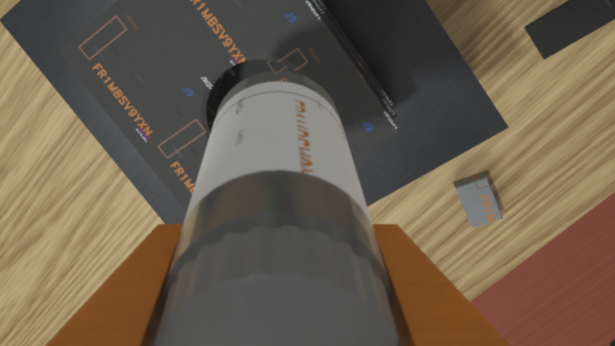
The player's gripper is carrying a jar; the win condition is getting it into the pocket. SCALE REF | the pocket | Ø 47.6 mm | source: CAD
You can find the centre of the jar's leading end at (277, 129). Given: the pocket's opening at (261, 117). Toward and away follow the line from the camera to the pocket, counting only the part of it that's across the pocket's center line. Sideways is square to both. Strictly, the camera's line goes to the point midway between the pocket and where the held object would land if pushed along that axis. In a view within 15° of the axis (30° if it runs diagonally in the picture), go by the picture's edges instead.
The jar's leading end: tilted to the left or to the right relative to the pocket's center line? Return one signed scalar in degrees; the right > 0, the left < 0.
-10

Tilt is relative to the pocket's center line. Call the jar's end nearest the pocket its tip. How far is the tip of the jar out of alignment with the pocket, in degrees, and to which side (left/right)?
10 degrees, left

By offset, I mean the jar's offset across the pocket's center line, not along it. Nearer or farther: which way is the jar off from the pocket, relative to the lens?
Nearer

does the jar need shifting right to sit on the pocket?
no

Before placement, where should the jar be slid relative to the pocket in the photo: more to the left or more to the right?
It should be slid more to the left.

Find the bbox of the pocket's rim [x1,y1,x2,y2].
[205, 59, 320, 170]

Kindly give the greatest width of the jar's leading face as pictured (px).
113

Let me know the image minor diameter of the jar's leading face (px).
103

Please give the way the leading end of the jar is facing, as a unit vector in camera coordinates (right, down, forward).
[0.00, -0.35, 0.94]

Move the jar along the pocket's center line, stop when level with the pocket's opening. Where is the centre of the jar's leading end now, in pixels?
(290, 100)

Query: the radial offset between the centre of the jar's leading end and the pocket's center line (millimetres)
14
